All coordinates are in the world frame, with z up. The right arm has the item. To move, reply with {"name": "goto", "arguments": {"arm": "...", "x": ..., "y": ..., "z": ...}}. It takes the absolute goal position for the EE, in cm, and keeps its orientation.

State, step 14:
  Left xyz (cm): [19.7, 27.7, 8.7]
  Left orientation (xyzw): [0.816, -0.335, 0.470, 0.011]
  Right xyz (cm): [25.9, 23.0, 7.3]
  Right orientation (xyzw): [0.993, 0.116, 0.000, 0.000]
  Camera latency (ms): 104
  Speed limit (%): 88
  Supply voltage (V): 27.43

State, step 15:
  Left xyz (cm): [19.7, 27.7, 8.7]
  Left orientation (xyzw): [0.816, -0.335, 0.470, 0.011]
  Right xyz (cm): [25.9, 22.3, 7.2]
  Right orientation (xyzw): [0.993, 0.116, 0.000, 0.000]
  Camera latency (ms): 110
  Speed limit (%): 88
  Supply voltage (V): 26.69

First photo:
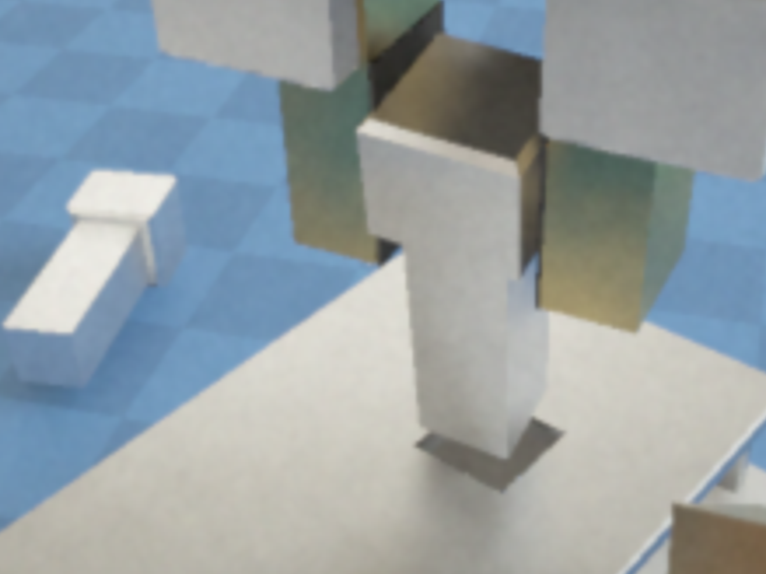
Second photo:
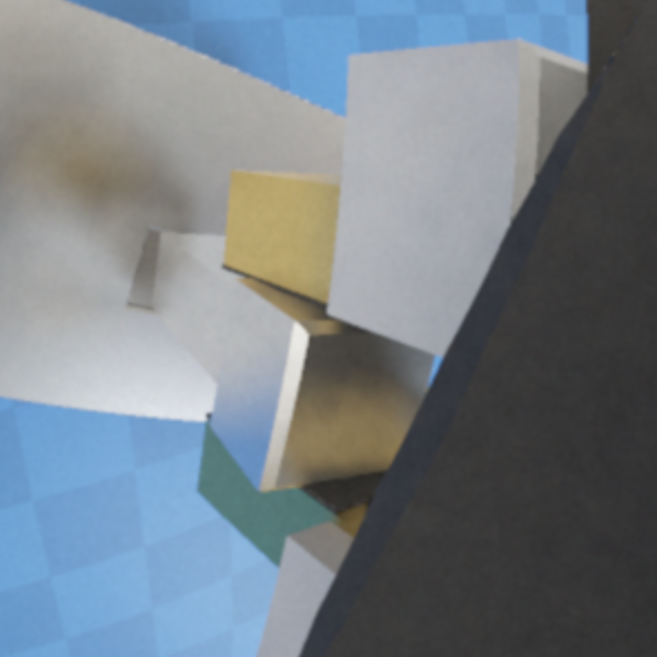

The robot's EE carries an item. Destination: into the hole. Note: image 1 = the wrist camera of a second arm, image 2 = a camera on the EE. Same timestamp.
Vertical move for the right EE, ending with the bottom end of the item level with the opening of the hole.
{"name": "goto", "arguments": {"arm": "right", "x": 25.9, "y": 22.3, "z": 6.8}}
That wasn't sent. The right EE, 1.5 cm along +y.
{"name": "goto", "arguments": {"arm": "right", "x": 25.9, "y": 23.8, "z": 7.2}}
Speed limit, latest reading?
88%
